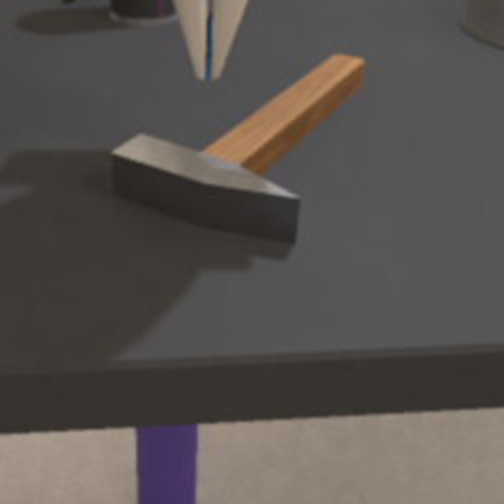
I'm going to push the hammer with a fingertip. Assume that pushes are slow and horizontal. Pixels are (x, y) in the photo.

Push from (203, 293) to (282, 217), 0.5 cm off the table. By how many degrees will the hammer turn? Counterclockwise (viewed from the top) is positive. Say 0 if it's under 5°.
17
